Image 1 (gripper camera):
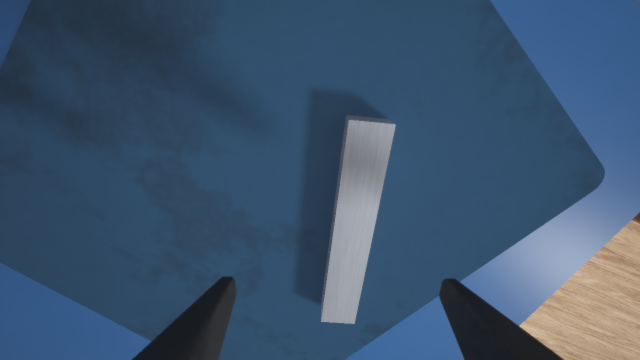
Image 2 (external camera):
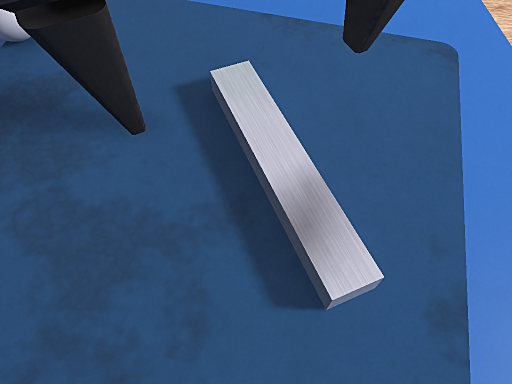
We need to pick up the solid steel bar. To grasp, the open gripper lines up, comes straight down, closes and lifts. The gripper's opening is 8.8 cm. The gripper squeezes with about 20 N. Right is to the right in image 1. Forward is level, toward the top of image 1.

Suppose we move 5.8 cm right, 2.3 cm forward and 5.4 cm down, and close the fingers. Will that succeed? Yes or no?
No

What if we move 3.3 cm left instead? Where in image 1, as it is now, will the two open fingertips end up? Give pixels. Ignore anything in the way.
(157, 286) and (363, 288)
